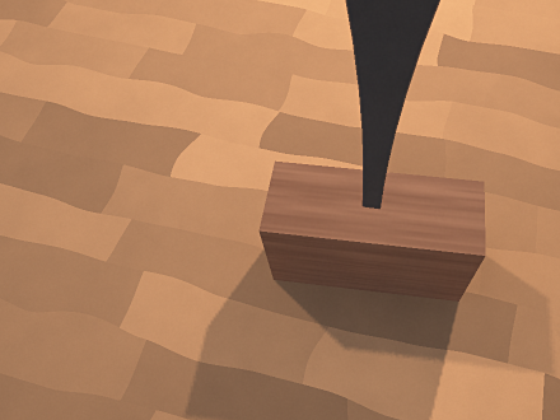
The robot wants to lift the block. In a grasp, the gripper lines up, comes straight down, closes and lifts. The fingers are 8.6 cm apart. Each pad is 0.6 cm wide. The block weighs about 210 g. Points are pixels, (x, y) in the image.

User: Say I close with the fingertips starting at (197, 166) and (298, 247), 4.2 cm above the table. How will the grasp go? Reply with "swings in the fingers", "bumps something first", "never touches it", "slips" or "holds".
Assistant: bumps something first
